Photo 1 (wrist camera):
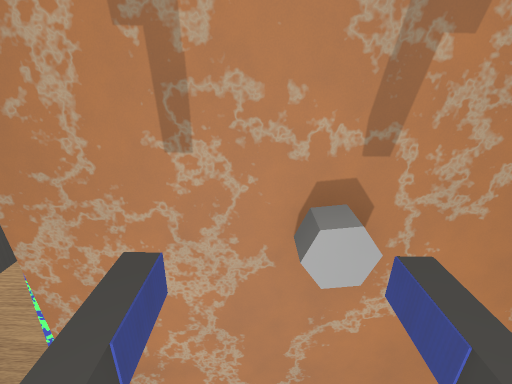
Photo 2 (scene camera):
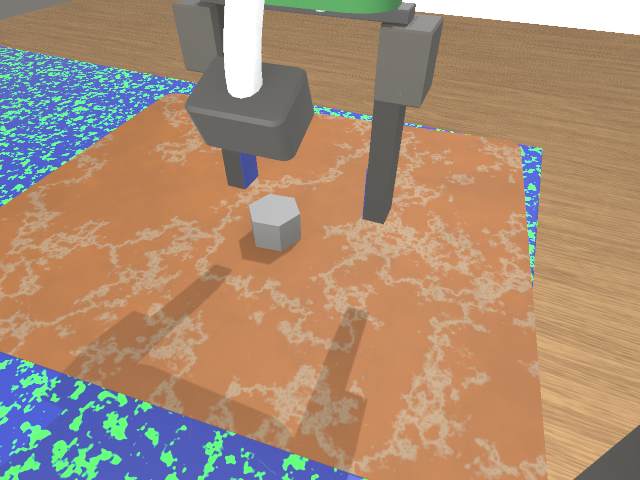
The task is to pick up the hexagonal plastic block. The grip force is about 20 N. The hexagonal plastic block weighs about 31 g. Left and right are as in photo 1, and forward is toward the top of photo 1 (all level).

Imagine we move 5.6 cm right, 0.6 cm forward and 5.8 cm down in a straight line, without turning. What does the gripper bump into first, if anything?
Nothing
